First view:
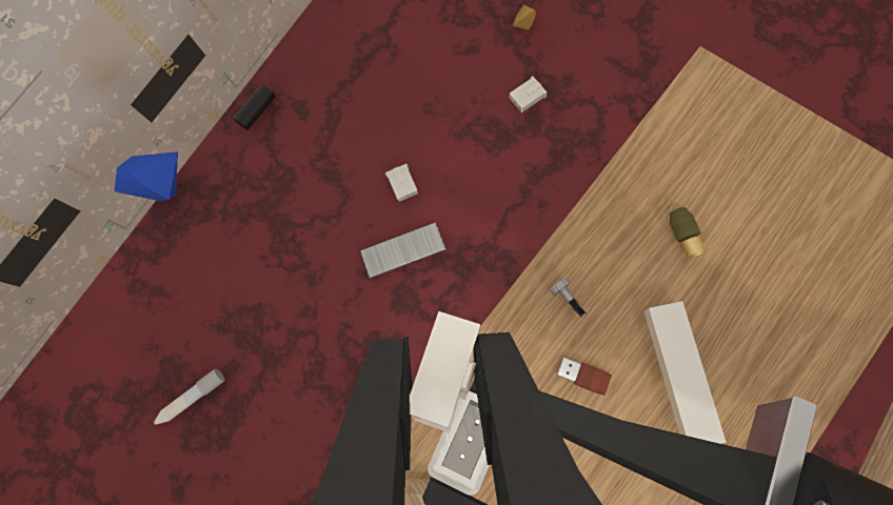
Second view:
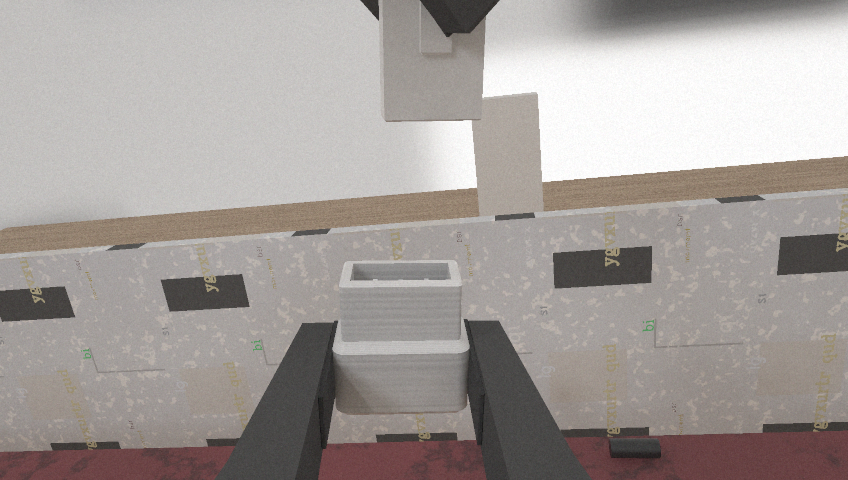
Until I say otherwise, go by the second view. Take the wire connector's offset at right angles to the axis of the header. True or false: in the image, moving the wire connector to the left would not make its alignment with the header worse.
True

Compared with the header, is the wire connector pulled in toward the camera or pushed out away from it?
Pushed out

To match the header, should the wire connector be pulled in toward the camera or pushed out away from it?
Pulled in

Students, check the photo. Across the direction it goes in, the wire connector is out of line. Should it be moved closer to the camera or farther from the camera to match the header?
Closer
